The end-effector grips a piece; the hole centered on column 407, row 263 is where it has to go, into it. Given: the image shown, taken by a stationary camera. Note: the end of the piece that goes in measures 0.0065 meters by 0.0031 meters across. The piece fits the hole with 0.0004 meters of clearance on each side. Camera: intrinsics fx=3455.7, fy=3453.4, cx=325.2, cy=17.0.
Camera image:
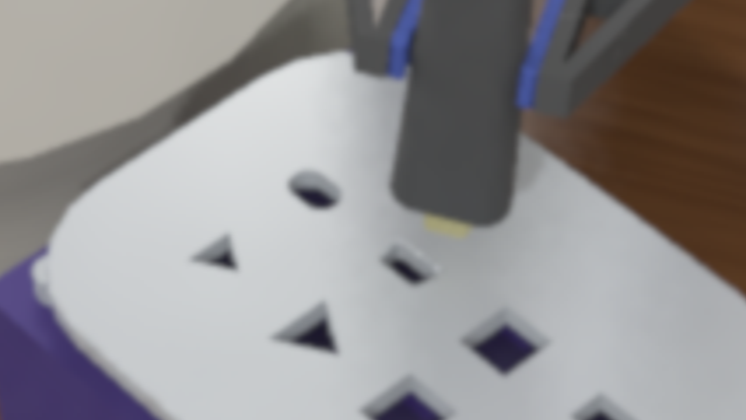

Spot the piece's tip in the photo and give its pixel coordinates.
(446, 224)
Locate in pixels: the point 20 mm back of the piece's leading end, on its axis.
(461, 123)
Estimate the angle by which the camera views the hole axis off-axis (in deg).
42
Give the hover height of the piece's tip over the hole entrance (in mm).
3
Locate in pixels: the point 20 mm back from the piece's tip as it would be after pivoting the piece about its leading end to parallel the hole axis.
(443, 108)
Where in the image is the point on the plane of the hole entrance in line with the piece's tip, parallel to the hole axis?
(447, 242)
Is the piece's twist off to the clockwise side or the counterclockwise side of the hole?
counterclockwise
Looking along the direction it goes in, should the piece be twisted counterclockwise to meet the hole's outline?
No.
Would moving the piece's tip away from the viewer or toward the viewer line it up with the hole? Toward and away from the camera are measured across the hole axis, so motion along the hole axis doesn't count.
Toward
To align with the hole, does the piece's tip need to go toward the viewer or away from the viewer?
Toward
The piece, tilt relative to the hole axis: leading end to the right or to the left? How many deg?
6 degrees left
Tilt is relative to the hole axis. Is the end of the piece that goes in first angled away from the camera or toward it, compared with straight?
away
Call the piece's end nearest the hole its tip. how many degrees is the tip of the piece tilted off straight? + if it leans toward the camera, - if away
-7°
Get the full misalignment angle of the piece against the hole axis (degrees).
9
